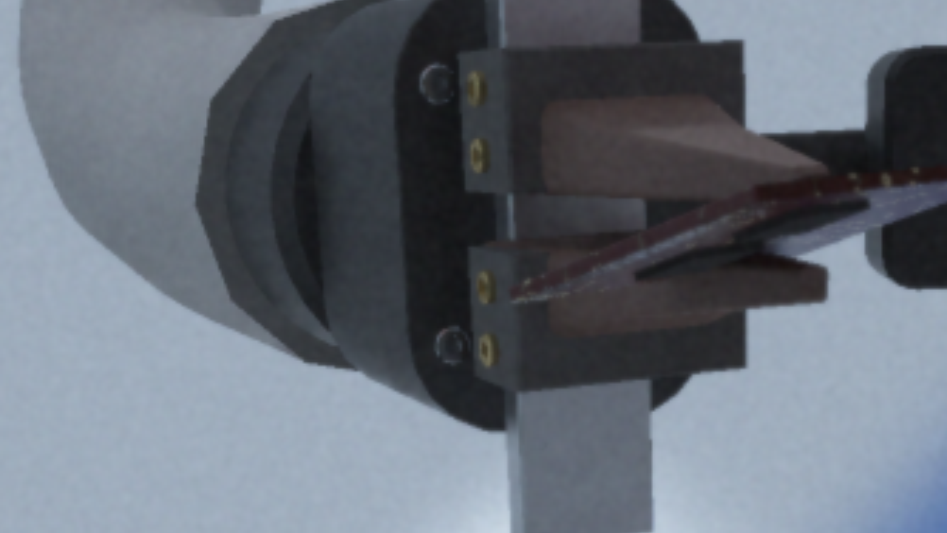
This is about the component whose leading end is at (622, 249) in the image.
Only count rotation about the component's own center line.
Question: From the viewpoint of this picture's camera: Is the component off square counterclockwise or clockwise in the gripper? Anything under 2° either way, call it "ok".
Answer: Counterclockwise

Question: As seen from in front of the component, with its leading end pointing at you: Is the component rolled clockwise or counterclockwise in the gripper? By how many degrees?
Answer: Counterclockwise, 18°

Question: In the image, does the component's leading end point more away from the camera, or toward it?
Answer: Toward
